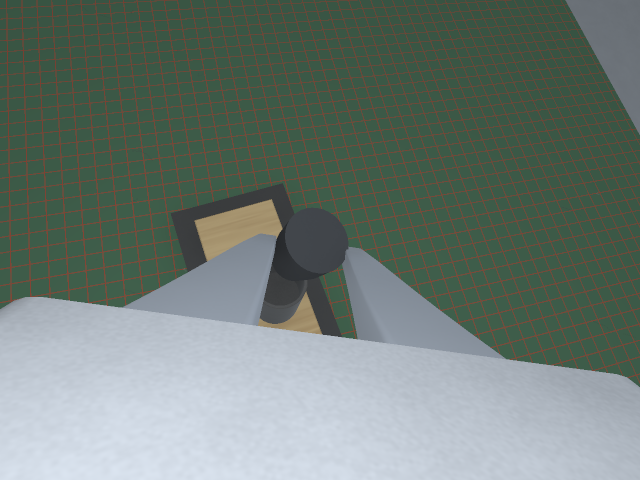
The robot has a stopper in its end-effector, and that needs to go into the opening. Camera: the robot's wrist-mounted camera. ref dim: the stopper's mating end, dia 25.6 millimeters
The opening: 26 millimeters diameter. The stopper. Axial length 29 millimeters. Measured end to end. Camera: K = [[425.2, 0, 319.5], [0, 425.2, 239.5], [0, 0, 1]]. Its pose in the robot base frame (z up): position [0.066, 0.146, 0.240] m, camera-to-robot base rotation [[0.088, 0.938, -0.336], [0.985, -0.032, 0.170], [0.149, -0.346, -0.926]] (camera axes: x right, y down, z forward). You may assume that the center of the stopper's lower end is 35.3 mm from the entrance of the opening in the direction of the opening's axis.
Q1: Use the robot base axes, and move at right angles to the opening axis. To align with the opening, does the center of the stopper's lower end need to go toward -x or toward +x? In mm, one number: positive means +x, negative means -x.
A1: 1
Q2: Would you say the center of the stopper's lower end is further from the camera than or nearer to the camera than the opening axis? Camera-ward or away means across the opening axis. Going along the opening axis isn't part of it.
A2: Further
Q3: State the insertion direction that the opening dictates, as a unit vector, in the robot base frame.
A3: [0.00, 0.00, -1.00]
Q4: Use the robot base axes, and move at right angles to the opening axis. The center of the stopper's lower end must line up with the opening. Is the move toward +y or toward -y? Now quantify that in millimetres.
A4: 4 mm -y
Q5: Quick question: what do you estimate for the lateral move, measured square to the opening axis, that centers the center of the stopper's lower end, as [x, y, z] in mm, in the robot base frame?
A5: [0.8, -3.6, 0.0]
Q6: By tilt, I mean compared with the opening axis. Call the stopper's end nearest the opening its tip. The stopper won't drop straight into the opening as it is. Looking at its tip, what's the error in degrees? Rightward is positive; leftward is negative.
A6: -14.5°
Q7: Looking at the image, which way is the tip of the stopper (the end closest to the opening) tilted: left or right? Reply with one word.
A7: left
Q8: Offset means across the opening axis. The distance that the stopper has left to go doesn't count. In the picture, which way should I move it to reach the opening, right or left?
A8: left
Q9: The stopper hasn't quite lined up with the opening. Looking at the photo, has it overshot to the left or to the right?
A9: It has overshot to the right.
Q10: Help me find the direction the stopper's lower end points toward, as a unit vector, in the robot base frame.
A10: [-0.04, -0.25, -0.97]
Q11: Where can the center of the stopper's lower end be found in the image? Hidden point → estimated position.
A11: (292, 259)
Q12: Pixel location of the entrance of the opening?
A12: (280, 281)
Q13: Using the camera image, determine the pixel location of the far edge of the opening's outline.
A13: (286, 258)
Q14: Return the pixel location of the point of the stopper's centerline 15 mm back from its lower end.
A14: (304, 249)
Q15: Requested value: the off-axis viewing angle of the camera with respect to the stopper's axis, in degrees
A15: 25.4
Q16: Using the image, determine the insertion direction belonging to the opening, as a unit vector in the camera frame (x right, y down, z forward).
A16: [-0.15, 0.35, 0.93]
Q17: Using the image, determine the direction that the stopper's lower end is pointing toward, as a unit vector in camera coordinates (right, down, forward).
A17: [-0.39, 0.30, 0.87]
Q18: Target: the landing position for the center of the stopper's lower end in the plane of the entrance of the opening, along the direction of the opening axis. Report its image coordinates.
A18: (286, 279)
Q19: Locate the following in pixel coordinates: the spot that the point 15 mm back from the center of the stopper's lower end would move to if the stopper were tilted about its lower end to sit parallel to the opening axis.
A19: (296, 248)
